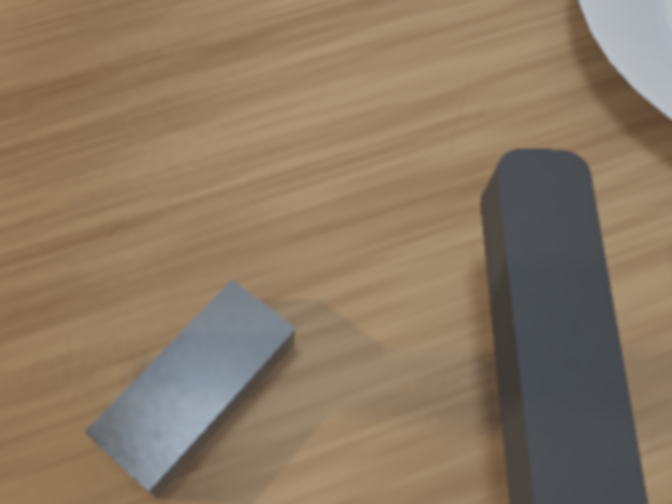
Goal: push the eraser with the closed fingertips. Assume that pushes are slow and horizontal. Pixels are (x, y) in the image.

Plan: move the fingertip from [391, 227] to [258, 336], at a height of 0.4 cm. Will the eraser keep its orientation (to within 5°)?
Yes.
